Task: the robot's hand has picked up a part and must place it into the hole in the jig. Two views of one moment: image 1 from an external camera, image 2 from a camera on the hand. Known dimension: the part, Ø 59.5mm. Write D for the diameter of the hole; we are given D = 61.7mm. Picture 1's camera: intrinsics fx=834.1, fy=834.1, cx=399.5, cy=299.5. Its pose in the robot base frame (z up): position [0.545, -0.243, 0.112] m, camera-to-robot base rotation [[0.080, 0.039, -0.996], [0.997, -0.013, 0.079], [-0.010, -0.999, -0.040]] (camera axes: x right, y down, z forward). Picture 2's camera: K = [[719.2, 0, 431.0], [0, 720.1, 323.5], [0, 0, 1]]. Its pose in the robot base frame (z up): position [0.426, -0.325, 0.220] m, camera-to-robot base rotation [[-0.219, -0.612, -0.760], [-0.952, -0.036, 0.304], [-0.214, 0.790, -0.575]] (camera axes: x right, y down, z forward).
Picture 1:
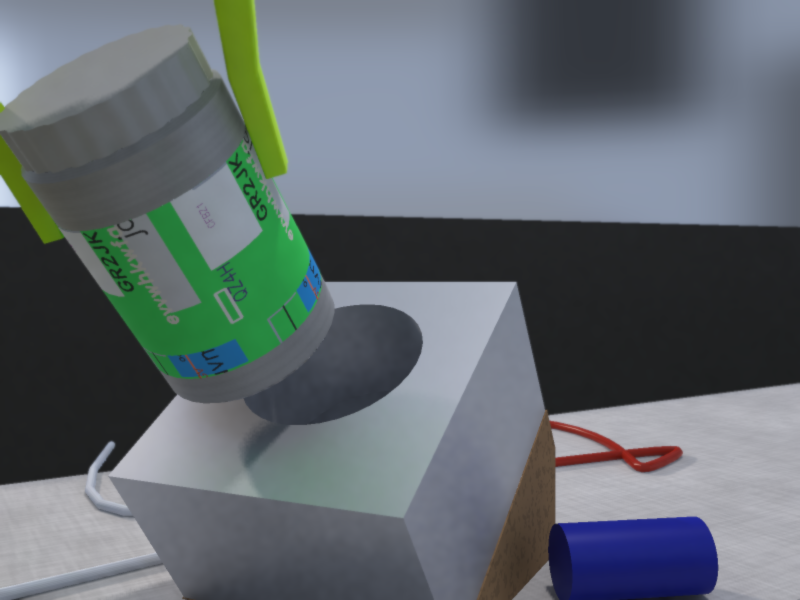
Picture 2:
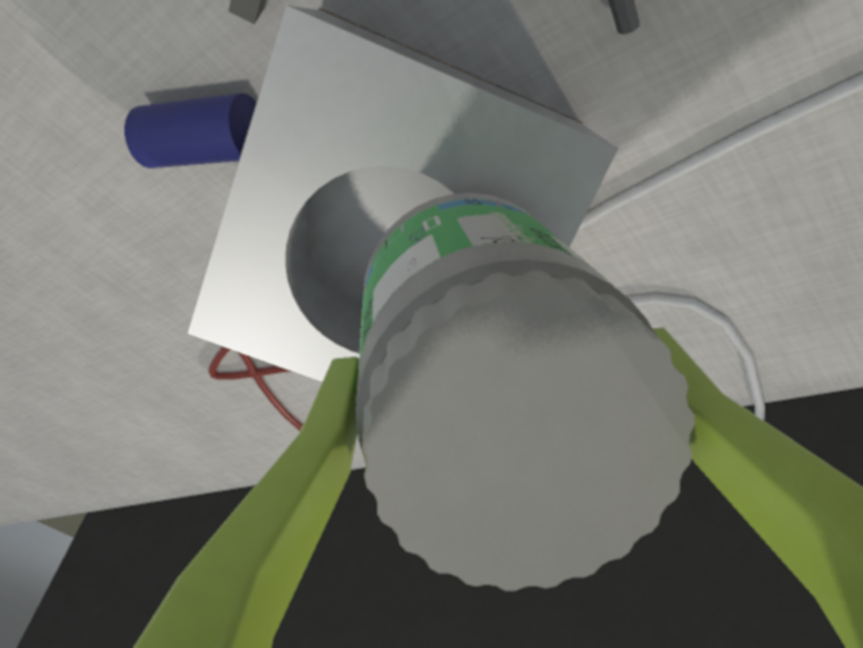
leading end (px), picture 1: (252, 340)
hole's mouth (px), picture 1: (331, 359)
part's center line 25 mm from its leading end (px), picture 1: (218, 282)
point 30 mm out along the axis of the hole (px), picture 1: (302, 284)
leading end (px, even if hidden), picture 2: (464, 293)
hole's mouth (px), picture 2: (385, 267)
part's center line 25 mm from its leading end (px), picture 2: (475, 319)
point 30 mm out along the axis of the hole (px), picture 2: (377, 301)
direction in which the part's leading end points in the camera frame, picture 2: [-0.07, -0.32, 0.95]
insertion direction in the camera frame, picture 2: [0.01, -0.38, 0.92]
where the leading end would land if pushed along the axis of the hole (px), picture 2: (463, 281)
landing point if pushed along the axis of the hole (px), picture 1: (264, 365)
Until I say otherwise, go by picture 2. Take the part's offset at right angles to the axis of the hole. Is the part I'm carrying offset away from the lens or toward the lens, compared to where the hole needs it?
It's offset away from the lens.
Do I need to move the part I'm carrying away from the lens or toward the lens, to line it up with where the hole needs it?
I need to move it toward the lens.
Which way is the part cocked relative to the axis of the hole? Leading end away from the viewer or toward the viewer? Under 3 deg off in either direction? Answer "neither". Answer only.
away
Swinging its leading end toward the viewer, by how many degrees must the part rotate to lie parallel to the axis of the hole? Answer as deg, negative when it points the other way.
4
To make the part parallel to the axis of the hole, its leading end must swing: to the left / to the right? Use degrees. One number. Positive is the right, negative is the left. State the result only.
4
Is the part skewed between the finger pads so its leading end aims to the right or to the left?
left
